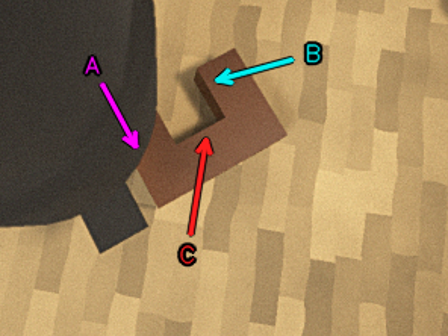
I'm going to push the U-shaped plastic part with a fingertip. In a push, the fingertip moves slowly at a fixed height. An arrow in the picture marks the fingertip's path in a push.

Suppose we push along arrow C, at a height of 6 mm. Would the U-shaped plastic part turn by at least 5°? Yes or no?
No
